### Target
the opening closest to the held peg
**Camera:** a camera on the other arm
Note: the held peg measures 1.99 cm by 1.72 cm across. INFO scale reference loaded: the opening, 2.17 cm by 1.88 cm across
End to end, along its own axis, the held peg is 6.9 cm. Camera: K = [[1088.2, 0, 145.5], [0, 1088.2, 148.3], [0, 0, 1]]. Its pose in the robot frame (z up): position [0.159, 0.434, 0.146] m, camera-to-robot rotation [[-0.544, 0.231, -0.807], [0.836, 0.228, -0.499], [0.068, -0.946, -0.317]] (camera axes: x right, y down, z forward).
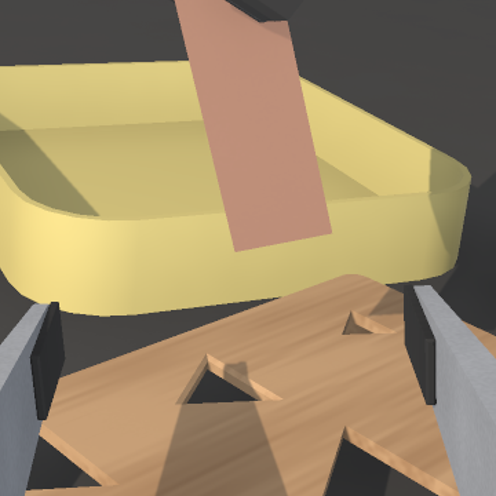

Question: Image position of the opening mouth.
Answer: [221, 384]
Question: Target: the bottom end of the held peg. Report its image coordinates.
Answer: [282, 232]
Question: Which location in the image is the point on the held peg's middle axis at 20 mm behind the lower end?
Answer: [262, 141]
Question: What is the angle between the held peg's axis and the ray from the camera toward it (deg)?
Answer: 69
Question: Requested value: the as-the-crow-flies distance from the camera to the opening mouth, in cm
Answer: 25.4 cm
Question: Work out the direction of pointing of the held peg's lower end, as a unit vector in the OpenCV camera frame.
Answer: [0.24, 0.93, 0.26]
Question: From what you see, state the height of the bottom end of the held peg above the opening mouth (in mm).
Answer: 42.5
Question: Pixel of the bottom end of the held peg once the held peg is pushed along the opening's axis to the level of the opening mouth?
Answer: [261, 411]
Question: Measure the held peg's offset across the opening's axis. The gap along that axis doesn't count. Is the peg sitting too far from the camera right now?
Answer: No
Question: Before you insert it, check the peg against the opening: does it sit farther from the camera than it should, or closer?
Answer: Closer
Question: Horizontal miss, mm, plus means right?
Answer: 9.4 mm
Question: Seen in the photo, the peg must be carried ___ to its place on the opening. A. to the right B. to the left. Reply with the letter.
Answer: B
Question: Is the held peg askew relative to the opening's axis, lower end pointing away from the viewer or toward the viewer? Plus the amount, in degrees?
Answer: 0 degrees
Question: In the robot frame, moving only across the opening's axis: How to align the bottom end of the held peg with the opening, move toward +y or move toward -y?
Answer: -y
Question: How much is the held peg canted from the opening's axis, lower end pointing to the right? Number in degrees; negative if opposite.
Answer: 18
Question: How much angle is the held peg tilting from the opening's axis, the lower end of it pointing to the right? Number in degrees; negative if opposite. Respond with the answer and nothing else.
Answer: 18
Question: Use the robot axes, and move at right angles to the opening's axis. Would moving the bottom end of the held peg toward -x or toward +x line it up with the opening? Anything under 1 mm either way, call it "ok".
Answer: -x
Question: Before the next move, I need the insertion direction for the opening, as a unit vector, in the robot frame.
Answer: [0.00, 0.00, -1.00]
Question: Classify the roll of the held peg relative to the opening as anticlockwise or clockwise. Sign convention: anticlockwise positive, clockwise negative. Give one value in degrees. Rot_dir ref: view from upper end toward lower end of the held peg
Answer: -16
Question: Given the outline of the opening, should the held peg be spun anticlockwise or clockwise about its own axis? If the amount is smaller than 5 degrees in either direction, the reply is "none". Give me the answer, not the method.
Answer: anticlockwise
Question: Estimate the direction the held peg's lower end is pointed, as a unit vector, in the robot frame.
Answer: [-0.13, 0.28, -0.95]
